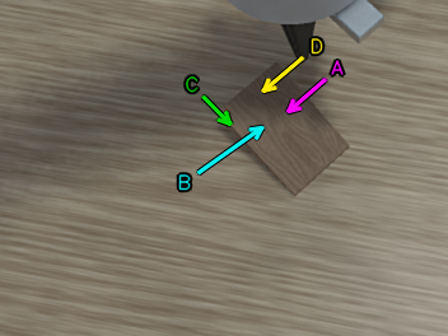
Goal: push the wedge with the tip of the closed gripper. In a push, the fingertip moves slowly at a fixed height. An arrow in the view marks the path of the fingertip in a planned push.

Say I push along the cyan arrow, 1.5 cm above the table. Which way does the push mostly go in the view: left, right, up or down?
right

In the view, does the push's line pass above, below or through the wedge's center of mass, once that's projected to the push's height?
Through it

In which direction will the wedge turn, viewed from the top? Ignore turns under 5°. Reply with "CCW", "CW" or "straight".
straight
